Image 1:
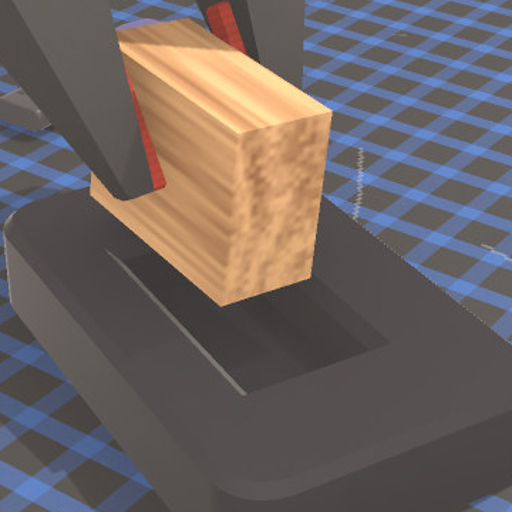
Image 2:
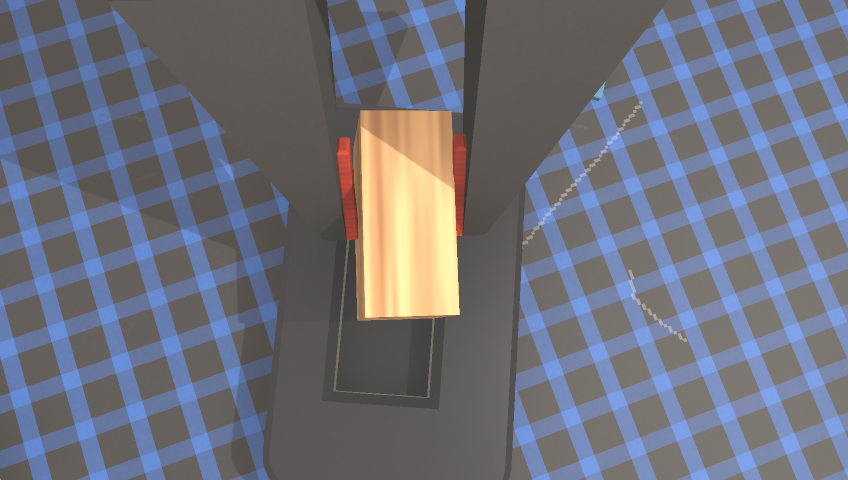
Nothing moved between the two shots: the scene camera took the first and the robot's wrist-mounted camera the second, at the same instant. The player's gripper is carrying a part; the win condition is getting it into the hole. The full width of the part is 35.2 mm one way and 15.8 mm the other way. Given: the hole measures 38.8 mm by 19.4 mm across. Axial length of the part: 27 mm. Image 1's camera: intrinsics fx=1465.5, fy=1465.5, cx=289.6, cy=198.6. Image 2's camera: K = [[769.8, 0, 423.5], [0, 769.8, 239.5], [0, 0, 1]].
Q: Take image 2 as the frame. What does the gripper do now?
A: Tilt the part's rear end 5° left and 3° up in the image, pivoting on its bottom. Twist it 6° clockwise, as seen from its rear end. Move the part 13.2 mm down in the image. Then push it straight in.
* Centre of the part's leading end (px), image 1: (196, 235)
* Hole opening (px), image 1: (240, 292)
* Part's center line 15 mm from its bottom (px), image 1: (204, 146)
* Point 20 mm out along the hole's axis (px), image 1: (239, 169)
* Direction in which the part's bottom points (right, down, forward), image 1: [-0.11, 0.87, 0.48]
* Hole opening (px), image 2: (389, 298)
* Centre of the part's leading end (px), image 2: (394, 232)
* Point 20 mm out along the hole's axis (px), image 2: (389, 287)
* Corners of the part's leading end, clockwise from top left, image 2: (353, 147), (429, 147), (435, 318), (357, 320)
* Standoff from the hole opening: 2.8 mm
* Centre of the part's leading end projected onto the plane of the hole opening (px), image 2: (394, 235)
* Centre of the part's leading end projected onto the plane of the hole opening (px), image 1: (197, 251)
